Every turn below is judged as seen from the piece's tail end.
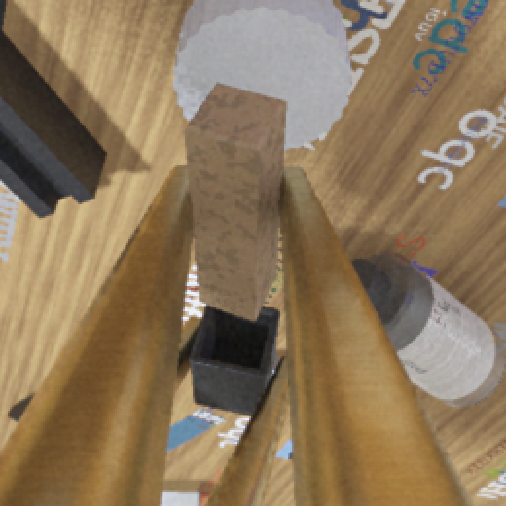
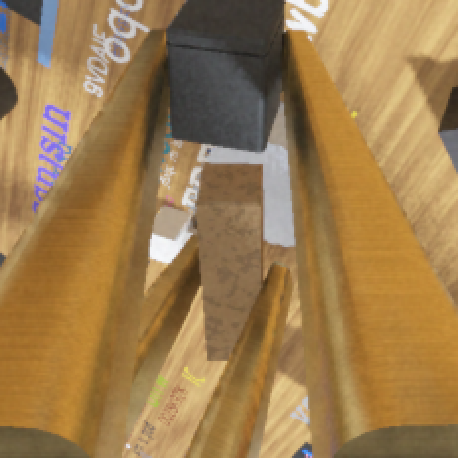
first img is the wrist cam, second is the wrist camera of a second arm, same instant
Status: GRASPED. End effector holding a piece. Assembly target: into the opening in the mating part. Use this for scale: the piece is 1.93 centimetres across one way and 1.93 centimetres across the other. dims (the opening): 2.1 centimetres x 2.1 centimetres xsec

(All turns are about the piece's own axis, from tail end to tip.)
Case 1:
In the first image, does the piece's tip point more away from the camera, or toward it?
away

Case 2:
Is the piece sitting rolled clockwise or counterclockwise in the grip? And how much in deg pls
clockwise, 22°
